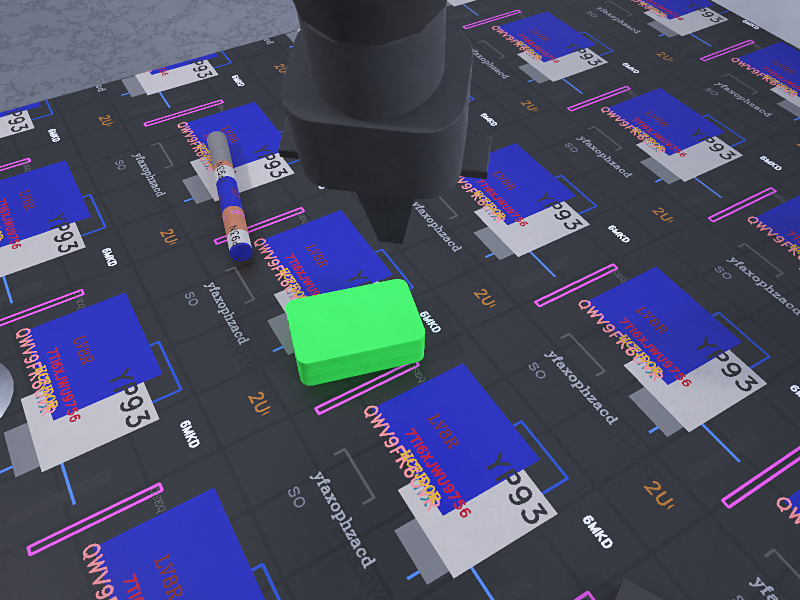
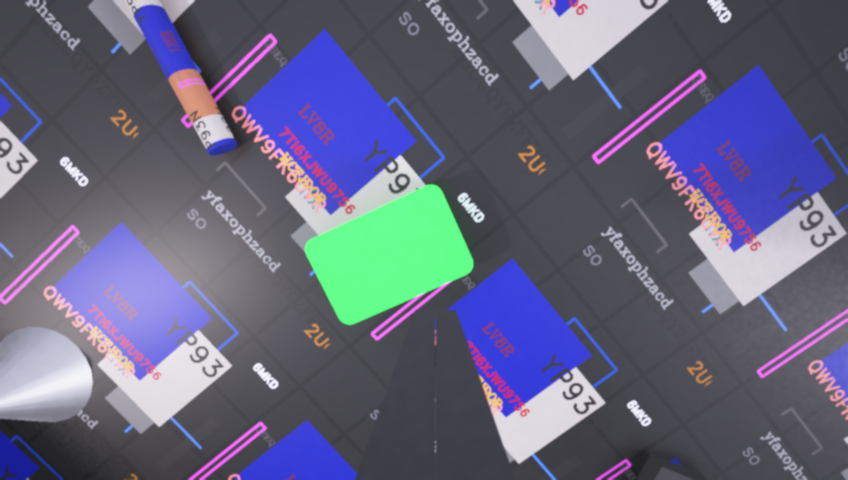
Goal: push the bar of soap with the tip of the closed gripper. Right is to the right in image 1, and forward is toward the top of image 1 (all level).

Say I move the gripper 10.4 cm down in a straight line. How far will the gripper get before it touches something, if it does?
About 8.4 cm
